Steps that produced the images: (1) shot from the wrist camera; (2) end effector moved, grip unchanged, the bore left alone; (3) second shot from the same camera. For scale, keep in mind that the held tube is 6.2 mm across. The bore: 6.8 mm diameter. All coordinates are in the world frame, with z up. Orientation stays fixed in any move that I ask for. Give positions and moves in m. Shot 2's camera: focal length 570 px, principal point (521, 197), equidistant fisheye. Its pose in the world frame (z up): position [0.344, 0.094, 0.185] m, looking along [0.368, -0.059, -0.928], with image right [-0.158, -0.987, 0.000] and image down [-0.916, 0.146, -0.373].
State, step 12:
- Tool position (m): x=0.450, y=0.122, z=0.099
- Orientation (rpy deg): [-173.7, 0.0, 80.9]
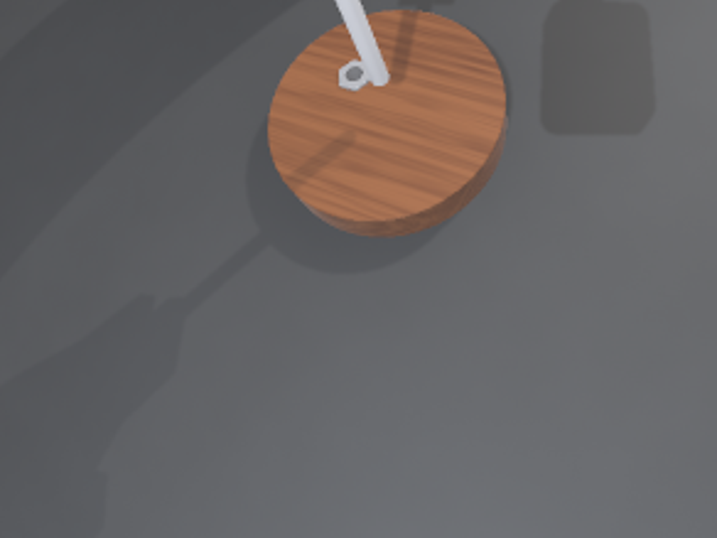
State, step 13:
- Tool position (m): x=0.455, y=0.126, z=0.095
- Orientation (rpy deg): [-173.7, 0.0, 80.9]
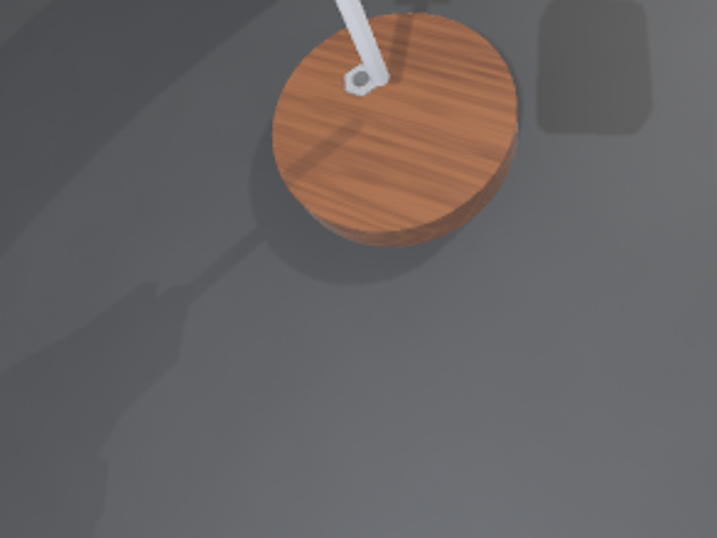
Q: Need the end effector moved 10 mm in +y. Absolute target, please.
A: x=0.455, y=0.136, z=0.095
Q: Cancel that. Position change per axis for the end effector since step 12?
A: x=0.005, y=0.004, z=-0.004
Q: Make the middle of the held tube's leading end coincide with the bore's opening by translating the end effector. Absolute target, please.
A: x=0.465, y=0.136, z=0.083
